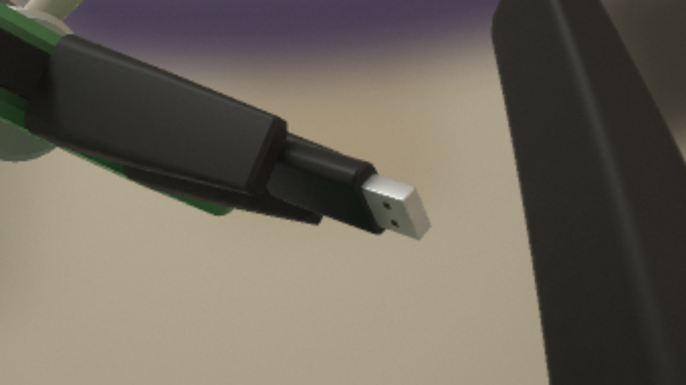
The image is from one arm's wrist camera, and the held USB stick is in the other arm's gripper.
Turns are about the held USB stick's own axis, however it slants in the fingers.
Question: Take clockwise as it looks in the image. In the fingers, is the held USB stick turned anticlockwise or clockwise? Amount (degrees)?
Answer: 27.6° clockwise
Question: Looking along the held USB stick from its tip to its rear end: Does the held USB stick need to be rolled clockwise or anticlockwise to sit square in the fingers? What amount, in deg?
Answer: 27.6° anticlockwise
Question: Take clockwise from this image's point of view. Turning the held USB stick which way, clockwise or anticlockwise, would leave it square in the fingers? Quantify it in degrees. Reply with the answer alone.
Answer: 27.6° anticlockwise
